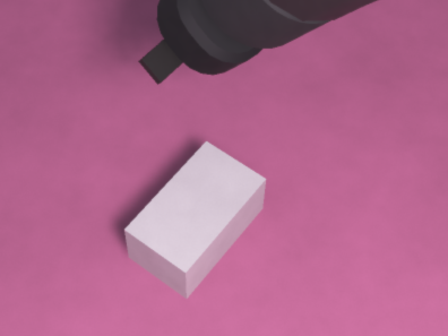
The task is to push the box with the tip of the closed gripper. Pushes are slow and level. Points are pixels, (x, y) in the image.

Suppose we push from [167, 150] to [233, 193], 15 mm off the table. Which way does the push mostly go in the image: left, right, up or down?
right

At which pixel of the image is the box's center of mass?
[196, 218]

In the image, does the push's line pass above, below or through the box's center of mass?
Above it

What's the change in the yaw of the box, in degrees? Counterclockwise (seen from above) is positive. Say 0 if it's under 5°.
-53
